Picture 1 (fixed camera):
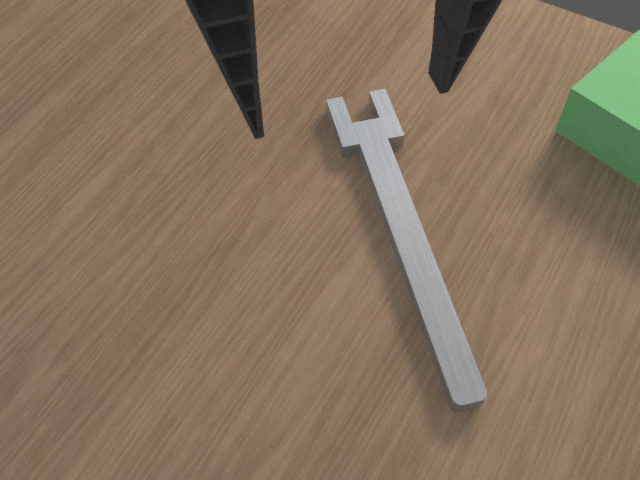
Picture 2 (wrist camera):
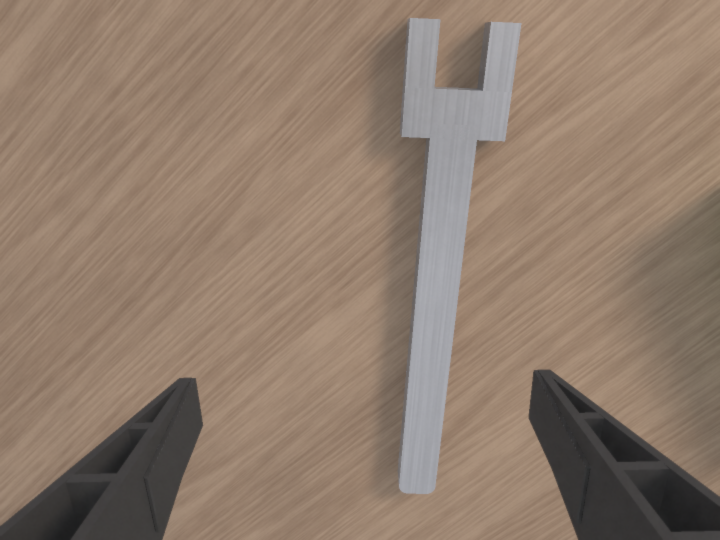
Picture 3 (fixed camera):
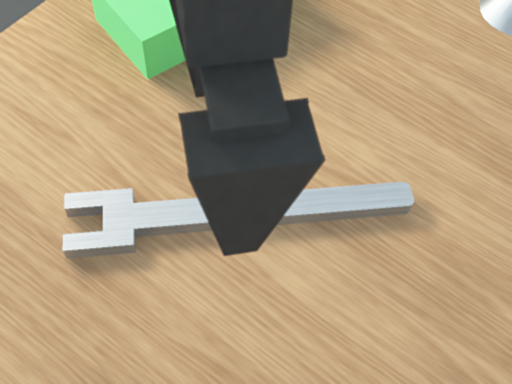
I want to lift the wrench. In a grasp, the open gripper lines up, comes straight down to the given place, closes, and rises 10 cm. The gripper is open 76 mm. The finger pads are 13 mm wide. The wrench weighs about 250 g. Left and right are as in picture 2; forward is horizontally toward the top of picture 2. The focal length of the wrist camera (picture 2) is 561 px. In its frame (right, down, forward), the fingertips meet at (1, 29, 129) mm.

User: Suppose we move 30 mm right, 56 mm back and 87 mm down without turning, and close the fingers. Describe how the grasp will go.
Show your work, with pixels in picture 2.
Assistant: Open fingertips: (342, 389) and (527, 385)
Their height above the table: 6 mm
Way in: clear.
The fingers overlap it by 4 mm from their tips.
Width at the pads: 15 mm
Once gripped, the pads press on it head-on.
Weight: about 250 g
Center of mass: (437, 270), 52 mm horizontally from the middle of where it's gripped
The pads can hold that.
Answer: It's held firmly, and lifts cleanly.

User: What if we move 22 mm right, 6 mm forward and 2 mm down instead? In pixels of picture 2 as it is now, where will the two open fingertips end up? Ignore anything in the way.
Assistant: (294, 372) and (626, 364)

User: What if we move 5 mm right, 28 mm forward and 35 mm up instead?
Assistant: (154, 387) and (652, 376)

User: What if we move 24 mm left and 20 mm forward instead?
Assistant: (79, 325) and (430, 317)

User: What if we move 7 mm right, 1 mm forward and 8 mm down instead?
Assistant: (235, 380) and (549, 372)

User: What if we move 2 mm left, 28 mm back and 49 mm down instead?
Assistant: (242, 383) and (472, 377)

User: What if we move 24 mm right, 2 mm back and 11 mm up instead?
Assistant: (300, 439) and (659, 431)

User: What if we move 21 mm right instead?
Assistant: (290, 401) and (621, 393)
